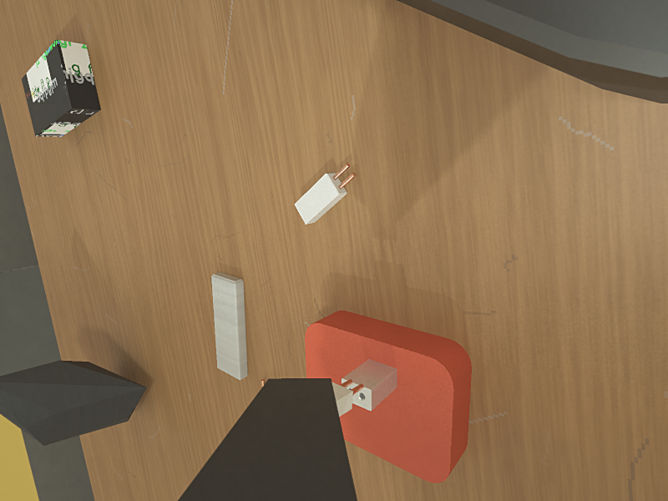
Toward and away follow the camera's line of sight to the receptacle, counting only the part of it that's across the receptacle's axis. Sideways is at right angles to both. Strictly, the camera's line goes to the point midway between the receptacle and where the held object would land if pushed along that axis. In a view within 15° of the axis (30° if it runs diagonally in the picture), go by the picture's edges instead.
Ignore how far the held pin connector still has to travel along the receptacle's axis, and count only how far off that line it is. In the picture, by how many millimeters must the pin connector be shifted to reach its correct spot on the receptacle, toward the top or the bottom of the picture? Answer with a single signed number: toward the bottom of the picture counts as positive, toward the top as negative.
+2 mm
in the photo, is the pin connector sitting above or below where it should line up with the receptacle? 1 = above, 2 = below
1
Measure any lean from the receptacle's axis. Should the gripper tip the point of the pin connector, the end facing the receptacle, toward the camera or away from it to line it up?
Toward the camera
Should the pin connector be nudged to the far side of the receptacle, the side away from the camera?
Yes
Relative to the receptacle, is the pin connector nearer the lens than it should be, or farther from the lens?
Nearer
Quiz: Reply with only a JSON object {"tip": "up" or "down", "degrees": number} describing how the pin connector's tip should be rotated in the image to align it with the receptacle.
{"tip": "up", "degrees": 5}
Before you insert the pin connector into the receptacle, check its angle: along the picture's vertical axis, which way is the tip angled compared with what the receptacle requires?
Down
